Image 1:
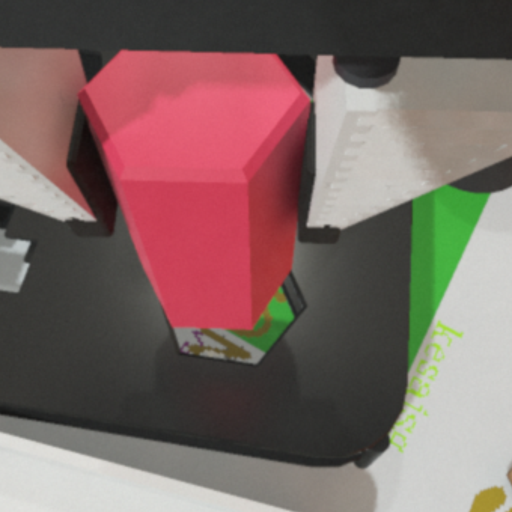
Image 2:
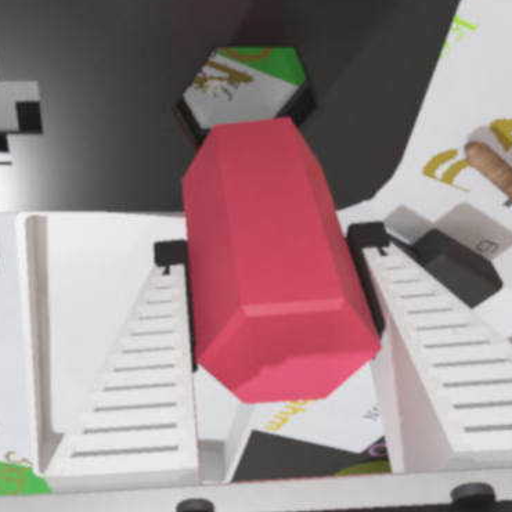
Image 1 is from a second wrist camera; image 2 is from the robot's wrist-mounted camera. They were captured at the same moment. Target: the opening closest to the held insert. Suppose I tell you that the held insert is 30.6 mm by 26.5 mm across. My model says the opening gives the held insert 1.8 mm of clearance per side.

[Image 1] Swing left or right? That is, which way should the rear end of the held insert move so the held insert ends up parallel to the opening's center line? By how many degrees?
0°
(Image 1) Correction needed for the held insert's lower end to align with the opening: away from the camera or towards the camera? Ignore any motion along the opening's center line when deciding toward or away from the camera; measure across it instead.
away
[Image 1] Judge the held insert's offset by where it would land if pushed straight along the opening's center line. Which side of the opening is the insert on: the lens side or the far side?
the lens side
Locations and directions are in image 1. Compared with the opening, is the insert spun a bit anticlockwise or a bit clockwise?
anticlockwise
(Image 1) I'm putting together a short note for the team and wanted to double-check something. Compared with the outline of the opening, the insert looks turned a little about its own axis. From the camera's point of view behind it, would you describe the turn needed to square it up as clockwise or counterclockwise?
Clockwise
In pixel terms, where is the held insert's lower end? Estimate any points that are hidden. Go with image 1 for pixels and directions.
(217, 268)
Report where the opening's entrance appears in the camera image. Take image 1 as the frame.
(230, 294)
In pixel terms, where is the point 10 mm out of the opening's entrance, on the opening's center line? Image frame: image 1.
(228, 277)
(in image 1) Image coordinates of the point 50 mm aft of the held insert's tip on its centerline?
(194, 107)
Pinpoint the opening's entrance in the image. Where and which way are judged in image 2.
(247, 109)
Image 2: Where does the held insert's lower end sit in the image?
(250, 170)
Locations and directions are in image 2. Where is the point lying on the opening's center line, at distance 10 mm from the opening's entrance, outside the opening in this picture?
(252, 132)
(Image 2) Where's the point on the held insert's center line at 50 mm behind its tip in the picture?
(286, 346)
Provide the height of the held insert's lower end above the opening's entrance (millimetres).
20.4 mm
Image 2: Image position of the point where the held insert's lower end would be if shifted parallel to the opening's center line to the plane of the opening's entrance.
(240, 120)
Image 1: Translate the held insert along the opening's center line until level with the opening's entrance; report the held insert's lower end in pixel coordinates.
(222, 306)
